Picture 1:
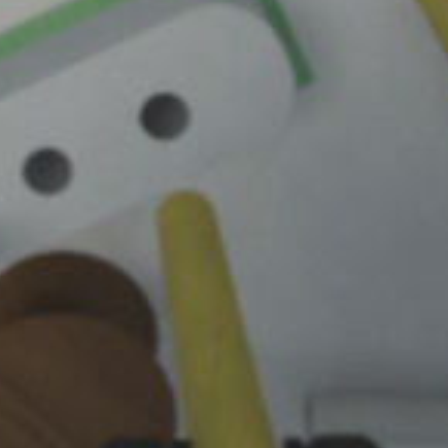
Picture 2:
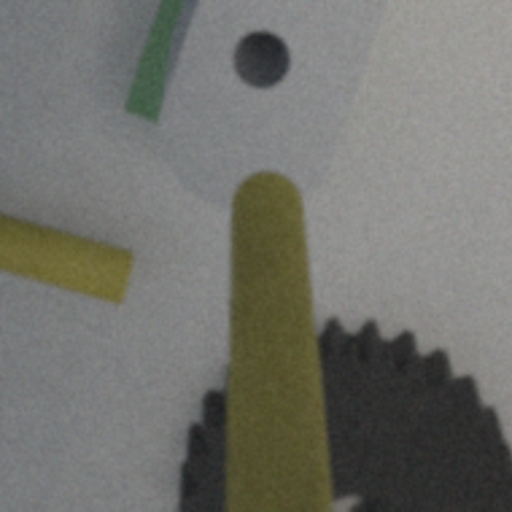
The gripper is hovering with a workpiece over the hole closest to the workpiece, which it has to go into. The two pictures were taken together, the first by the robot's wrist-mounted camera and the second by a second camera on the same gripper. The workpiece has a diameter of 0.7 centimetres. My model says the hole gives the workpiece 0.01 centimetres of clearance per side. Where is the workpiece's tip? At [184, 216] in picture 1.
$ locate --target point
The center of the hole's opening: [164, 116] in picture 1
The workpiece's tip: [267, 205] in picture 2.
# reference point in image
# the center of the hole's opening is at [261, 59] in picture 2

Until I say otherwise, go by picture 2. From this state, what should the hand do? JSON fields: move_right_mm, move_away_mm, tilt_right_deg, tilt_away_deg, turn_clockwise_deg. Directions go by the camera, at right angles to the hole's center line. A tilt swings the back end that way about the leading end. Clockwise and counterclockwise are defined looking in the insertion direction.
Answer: {"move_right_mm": 0.0, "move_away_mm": 0.0, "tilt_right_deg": 0, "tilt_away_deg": 0, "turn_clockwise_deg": 0}
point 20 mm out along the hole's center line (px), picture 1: [174, 166]
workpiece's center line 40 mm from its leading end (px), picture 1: [221, 396]
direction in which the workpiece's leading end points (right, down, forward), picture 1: [0.00, -0.17, 0.99]
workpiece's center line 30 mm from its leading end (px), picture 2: [275, 411]
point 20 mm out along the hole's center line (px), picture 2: [264, 129]
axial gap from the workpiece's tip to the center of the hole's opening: 36.6 mm
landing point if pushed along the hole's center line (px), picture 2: [261, 59]
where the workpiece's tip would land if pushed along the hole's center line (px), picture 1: [164, 116]
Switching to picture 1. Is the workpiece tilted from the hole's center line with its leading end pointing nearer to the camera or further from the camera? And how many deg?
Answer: 0 deg
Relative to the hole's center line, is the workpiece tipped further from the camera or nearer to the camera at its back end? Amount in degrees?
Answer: 0 deg
